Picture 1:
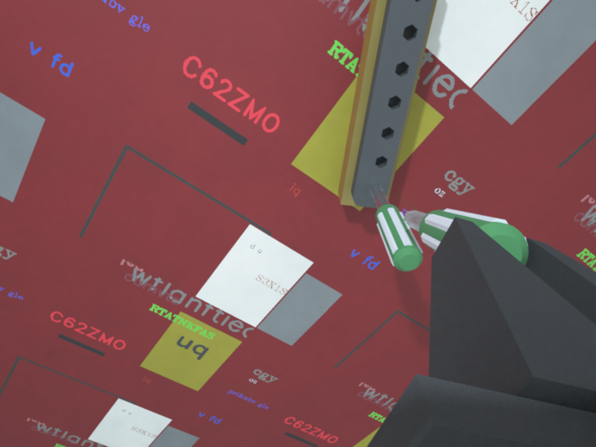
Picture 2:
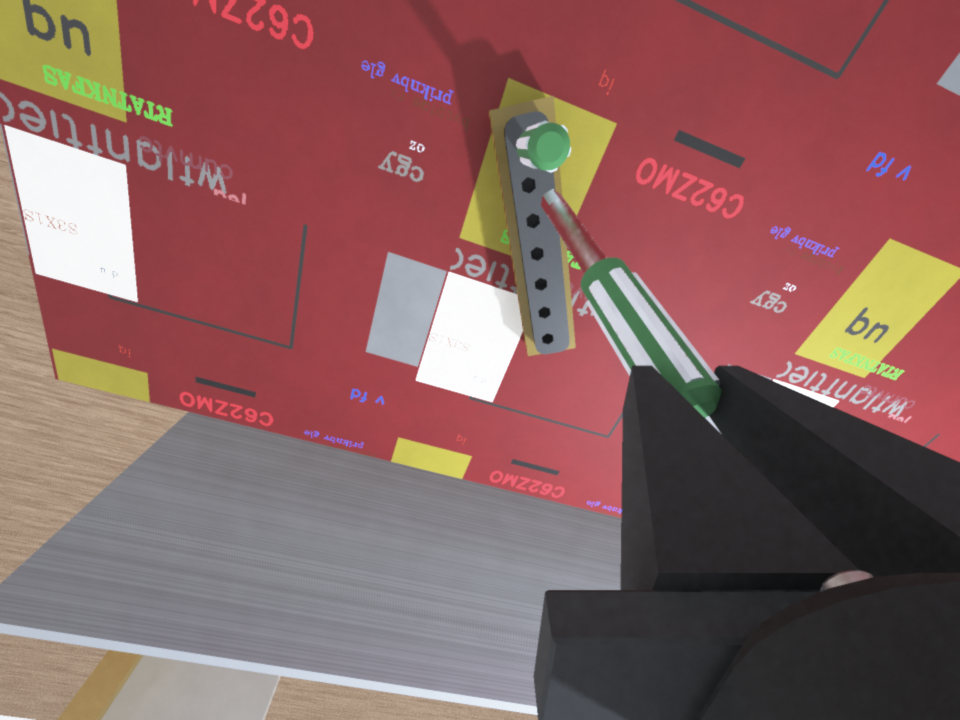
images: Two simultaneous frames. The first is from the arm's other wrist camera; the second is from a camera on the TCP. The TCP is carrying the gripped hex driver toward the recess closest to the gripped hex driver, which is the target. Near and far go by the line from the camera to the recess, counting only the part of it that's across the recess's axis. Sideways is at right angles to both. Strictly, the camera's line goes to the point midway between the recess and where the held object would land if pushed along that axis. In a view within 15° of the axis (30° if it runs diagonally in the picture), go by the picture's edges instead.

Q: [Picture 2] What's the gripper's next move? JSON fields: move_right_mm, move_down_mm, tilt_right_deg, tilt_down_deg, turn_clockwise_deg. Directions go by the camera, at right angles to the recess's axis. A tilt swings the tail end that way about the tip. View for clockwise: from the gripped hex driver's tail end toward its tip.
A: {"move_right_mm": 0.3, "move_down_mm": 1.8, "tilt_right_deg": -12, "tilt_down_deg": -20, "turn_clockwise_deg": -11}
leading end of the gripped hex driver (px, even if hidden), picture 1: [411, 218]
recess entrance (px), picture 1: [381, 162]
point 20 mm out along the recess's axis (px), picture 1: [386, 171]
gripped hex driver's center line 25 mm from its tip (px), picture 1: [421, 222]
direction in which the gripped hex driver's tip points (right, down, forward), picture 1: [0.10, -0.10, 0.99]
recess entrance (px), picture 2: [528, 185]
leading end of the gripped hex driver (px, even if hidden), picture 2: [550, 199]
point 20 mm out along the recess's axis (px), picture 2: [532, 188]
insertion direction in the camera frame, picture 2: [0.00, -0.48, 0.88]
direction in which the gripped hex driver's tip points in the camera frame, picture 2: [-0.21, -0.74, 0.64]
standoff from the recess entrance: 90 mm
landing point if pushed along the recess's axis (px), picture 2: [528, 182]
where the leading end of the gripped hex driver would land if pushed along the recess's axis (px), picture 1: [380, 164]
